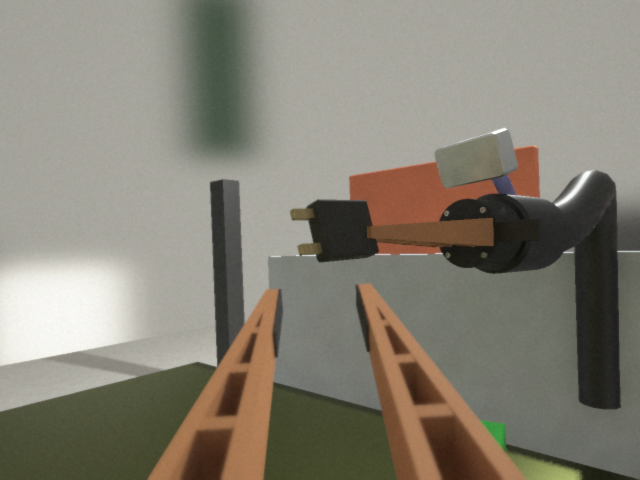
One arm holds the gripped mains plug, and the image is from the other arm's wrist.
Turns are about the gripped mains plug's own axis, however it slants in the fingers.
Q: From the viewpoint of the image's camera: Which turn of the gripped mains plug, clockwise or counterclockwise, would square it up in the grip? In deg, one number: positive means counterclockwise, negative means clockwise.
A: -15
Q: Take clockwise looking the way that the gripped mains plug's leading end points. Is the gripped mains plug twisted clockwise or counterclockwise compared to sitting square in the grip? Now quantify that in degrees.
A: clockwise, 15°
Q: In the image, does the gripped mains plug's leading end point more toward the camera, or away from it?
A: toward
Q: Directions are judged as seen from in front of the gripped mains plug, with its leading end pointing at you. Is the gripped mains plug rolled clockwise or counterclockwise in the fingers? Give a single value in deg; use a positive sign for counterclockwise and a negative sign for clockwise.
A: 15
